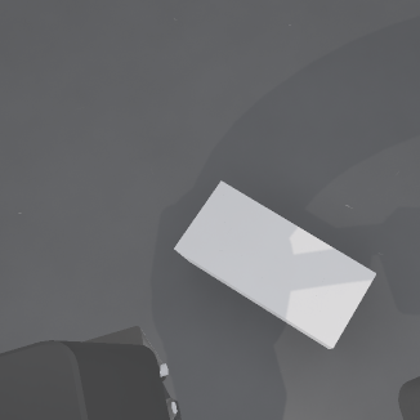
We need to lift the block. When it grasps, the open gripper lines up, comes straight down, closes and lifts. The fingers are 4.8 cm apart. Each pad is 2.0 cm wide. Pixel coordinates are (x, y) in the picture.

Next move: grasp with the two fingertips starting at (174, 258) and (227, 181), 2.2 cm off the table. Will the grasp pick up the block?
Yes.
